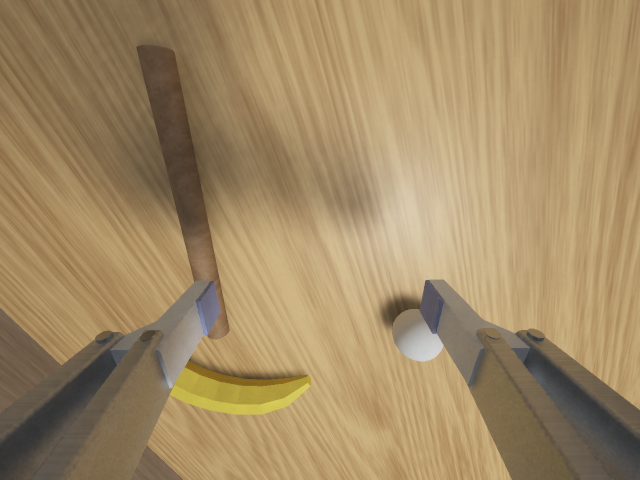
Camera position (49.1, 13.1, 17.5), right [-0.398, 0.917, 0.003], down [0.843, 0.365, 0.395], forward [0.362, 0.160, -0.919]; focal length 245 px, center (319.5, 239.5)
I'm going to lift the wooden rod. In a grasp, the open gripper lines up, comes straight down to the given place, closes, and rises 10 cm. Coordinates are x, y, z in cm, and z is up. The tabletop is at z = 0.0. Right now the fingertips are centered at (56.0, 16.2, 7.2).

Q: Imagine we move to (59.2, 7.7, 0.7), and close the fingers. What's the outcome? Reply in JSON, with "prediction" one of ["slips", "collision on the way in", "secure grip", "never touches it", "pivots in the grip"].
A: {"prediction": "secure grip"}

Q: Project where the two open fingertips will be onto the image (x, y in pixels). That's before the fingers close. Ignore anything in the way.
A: (129, 239) and (268, 238)
